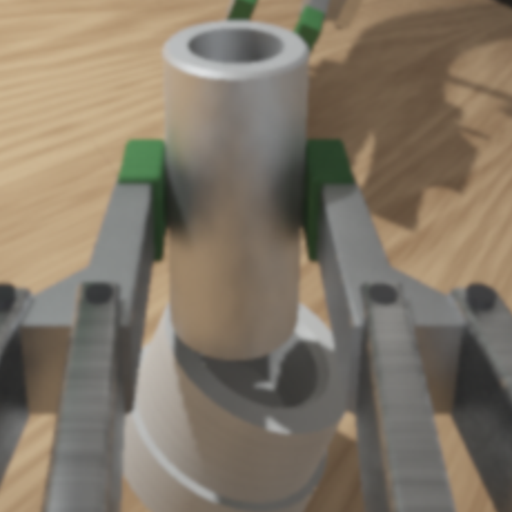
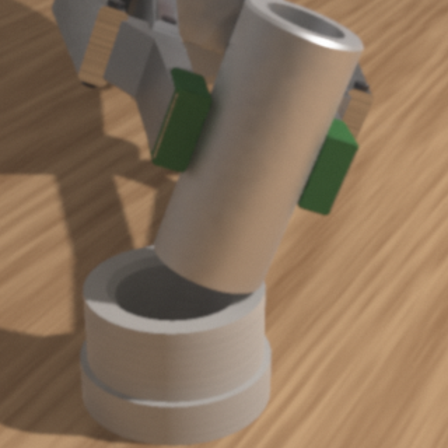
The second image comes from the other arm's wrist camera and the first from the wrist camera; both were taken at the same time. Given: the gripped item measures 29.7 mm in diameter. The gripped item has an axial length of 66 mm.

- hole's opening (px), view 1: (259, 345)
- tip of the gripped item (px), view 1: (234, 311)
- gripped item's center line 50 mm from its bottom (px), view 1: (235, 116)
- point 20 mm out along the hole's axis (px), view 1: (291, 277)
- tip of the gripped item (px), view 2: (208, 262)
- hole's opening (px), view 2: (174, 285)
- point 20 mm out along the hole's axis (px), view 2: (173, 216)
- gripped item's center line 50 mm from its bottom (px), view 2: (280, 83)
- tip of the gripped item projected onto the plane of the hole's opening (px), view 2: (208, 284)
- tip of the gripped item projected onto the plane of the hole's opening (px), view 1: (224, 333)
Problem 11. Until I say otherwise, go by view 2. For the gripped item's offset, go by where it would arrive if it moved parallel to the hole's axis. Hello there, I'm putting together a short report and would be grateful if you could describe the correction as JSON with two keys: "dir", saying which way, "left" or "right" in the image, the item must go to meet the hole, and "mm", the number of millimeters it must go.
{"dir": "left", "mm": 8.9}
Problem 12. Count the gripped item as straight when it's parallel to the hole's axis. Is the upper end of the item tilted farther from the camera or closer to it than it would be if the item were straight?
farther
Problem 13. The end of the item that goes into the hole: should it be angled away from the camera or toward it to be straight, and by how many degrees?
Away from the camera, 3°
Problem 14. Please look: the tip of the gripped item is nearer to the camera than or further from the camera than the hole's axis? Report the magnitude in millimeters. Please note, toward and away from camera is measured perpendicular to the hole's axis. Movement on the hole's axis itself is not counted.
further, 0.5 mm
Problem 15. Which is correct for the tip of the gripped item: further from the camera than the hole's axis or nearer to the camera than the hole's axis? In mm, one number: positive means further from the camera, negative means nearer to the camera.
0.5
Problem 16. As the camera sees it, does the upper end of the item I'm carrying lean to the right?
Yes
